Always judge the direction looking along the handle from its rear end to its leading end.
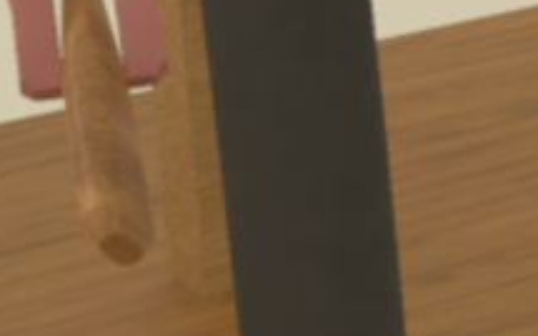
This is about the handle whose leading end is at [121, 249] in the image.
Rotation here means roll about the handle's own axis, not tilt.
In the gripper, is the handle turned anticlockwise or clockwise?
clockwise
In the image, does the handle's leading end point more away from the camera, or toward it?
toward
